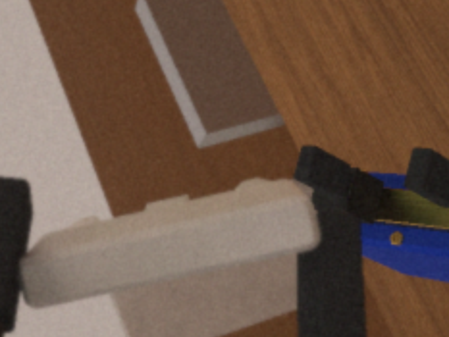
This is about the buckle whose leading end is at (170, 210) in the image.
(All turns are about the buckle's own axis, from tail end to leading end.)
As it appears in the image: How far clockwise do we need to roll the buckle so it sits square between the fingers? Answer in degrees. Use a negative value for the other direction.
20
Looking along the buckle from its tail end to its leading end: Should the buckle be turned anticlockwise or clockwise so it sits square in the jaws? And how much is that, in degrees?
20 degrees clockwise
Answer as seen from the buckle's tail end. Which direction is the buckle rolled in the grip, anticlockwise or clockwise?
anticlockwise
